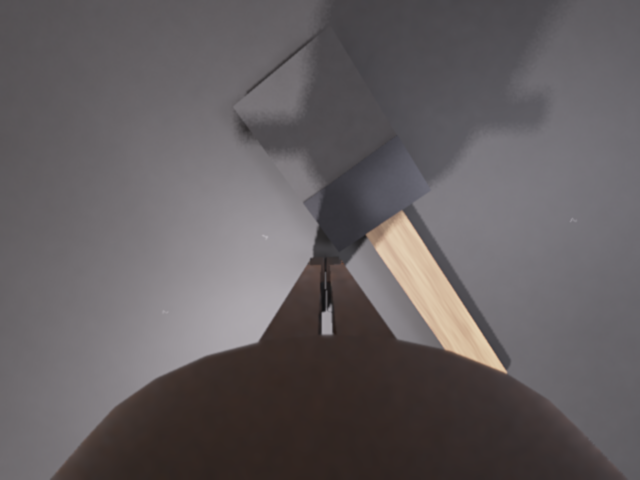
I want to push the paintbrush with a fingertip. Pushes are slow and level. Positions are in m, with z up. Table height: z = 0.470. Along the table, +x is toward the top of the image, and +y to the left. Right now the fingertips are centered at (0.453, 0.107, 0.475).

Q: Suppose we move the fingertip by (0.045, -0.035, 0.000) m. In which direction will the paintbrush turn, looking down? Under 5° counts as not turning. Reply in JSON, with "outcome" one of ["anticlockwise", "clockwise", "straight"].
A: {"outcome": "clockwise"}

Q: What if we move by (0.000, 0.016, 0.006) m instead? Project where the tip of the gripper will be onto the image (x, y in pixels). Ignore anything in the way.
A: (289, 274)

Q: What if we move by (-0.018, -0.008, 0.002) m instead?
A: (341, 307)

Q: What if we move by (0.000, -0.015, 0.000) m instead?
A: (356, 269)

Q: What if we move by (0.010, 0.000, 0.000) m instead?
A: (325, 248)

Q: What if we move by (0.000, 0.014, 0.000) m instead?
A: (295, 269)
